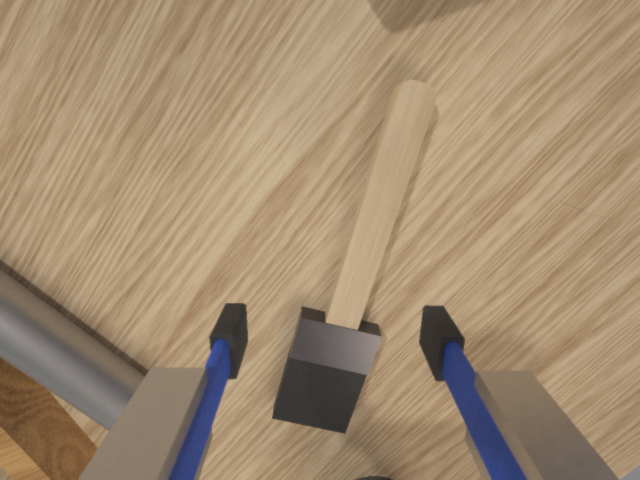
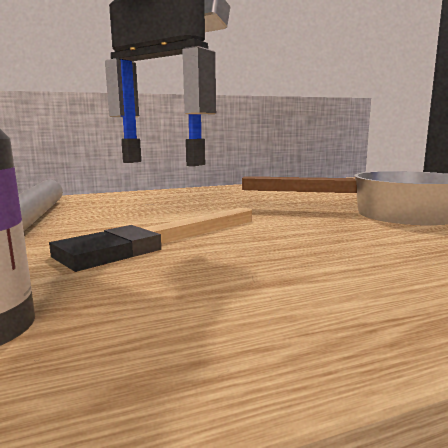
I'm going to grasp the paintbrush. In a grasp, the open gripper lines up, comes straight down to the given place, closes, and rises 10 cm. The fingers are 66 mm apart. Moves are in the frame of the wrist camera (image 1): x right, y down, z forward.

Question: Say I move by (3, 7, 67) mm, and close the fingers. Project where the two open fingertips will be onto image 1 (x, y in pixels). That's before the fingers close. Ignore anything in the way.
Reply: (276, 308) and (394, 310)

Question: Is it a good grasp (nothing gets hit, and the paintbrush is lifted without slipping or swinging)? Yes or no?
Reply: Yes

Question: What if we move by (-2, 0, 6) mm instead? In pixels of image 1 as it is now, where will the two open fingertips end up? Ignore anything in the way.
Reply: (246, 319) and (412, 321)

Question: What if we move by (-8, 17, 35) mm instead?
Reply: (243, 343) and (383, 344)

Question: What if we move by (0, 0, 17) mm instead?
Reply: (255, 314) and (409, 315)

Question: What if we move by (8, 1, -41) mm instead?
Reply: (246, 358) and (487, 360)

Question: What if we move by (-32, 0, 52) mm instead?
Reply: (204, 301) and (331, 302)

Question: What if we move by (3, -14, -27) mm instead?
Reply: (241, 296) and (453, 298)

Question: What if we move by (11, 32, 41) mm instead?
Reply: (286, 369) and (420, 371)

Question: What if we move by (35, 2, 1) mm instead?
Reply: (339, 327) and (510, 329)
